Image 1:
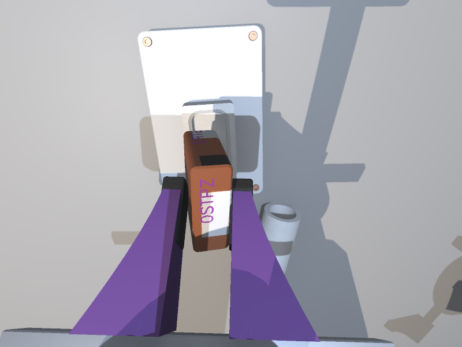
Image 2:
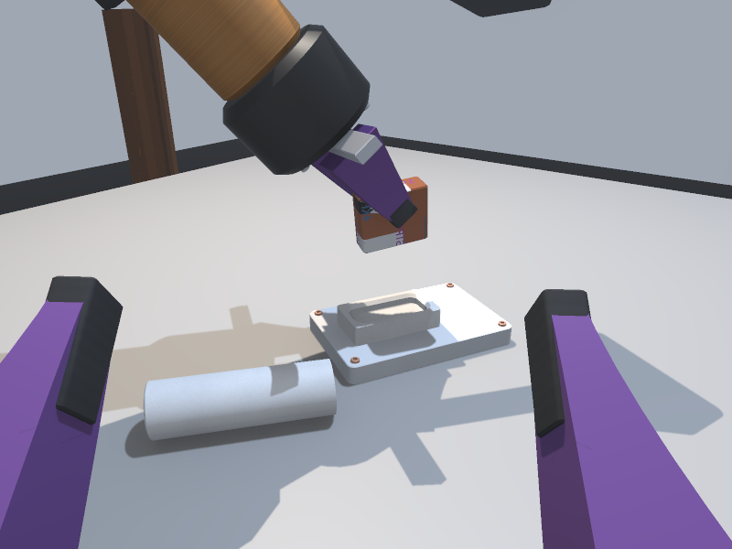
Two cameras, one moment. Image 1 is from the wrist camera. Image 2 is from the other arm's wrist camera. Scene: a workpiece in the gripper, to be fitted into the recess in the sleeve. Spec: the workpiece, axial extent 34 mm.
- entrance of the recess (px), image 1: [211, 150]
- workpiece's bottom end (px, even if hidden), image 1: [200, 169]
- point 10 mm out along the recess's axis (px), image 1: [211, 155]
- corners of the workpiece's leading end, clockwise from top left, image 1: [184, 132], [215, 130], [214, 200], [188, 203]
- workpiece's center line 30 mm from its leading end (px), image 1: [210, 206]
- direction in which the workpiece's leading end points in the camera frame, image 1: [-0.22, -0.50, 0.84]
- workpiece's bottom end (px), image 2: [392, 240]
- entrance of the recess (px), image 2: [388, 307]
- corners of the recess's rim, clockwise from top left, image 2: [347, 307], [414, 293], [430, 307], [360, 322]
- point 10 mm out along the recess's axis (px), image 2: [388, 292]
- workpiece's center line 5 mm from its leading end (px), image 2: [392, 233]
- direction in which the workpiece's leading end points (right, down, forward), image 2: [0.07, 0.82, 0.57]
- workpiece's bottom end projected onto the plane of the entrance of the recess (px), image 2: [391, 302]
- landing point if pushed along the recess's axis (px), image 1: [202, 143]

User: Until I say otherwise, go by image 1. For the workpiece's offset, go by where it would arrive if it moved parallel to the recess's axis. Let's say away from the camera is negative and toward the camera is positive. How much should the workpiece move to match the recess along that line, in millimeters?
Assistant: -4.0 mm

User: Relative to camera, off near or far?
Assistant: Near

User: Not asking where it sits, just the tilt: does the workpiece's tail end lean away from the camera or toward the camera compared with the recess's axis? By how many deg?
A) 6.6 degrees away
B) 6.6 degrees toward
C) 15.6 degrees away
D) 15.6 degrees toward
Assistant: A

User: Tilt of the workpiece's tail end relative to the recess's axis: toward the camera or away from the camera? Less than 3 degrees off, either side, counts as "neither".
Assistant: away

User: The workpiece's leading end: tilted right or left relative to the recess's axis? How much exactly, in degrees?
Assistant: left, 8.6 degrees

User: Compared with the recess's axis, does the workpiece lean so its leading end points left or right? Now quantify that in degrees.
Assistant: left, 8.6 degrees

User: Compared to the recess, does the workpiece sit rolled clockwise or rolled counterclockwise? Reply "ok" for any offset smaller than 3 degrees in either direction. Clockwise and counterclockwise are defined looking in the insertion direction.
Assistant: clockwise

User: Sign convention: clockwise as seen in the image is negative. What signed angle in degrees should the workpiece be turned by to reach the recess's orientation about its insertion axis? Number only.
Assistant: 4.5

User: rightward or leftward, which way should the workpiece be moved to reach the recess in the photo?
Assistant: rightward

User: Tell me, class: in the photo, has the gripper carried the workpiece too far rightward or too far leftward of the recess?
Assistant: It has carried it too far leftward.

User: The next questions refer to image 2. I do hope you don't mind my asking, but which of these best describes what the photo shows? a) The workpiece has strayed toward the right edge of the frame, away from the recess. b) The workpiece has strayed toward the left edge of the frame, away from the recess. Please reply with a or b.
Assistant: a

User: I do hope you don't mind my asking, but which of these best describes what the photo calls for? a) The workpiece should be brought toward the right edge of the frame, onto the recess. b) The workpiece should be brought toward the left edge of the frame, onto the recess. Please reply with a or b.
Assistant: b
